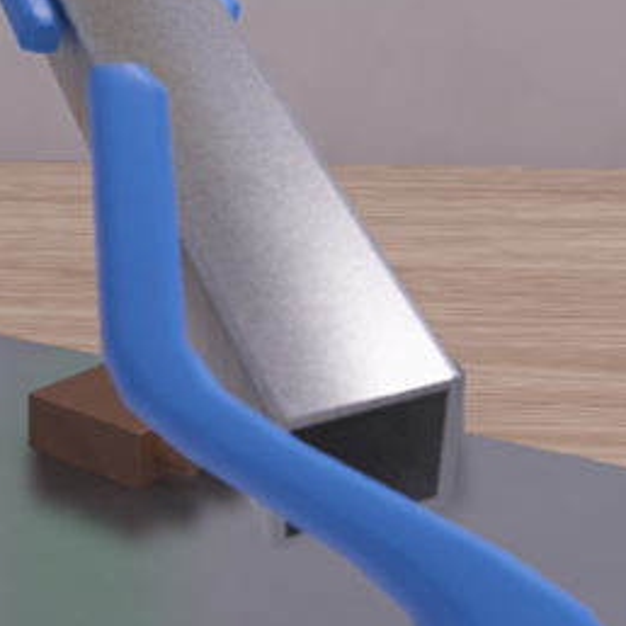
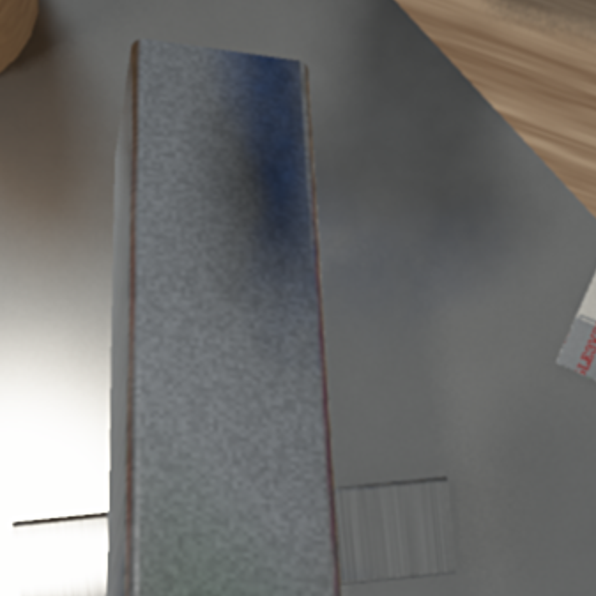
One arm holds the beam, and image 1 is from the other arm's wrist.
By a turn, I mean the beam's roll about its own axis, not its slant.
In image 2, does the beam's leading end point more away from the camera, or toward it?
away
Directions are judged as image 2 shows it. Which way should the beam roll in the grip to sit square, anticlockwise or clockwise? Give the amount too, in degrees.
11 degrees anticlockwise
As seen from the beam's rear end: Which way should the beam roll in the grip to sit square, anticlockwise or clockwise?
anticlockwise
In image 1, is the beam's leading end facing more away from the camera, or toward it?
toward
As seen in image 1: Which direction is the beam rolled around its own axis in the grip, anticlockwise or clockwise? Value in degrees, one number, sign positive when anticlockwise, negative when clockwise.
11
